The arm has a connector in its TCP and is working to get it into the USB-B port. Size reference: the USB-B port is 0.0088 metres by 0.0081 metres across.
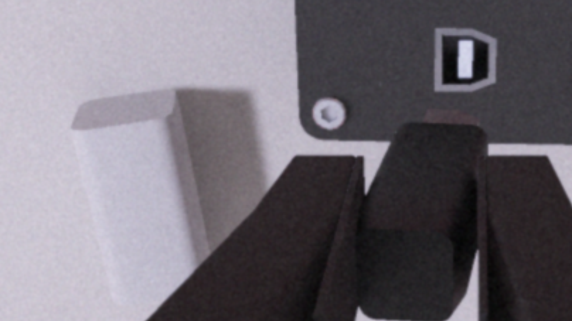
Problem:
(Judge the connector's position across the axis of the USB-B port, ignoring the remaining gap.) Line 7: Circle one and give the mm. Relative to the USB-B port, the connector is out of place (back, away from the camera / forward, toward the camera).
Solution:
Back, away from the camera, 1.1 mm

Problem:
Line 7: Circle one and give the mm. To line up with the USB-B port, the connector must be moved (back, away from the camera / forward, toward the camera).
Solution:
Forward, toward the camera, 1.1 mm

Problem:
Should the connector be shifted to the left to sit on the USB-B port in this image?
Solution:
No

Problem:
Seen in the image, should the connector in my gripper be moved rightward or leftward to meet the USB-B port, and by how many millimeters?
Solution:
Rightward, 1.3 mm

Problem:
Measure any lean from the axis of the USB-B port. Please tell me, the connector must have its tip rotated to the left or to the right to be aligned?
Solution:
To the left.

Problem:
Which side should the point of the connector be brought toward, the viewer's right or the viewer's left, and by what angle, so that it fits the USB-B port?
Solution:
The viewer's left, 6°

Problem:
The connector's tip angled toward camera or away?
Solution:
toward

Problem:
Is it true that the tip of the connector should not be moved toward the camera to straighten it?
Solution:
Yes
